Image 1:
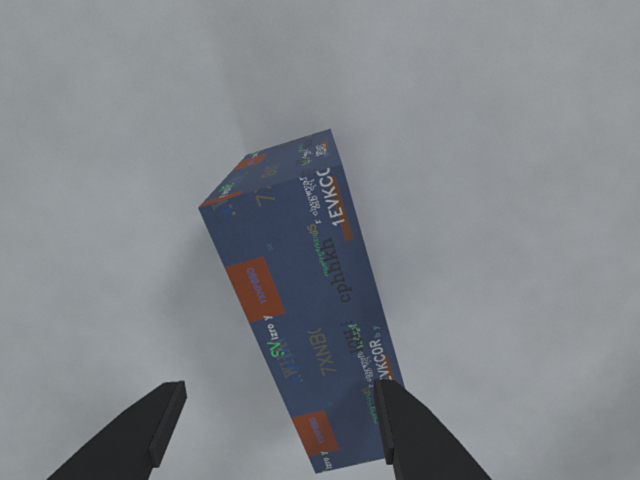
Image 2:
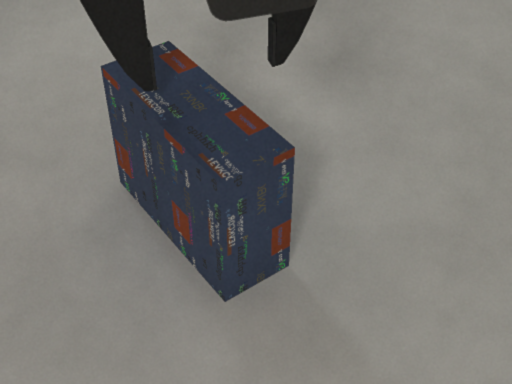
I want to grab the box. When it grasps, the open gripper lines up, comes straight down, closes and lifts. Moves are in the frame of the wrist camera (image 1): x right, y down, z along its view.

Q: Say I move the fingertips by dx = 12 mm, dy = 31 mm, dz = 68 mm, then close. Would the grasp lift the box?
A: No.

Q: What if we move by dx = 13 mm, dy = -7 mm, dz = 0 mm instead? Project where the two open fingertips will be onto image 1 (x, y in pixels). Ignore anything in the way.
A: (234, 361) and (421, 359)
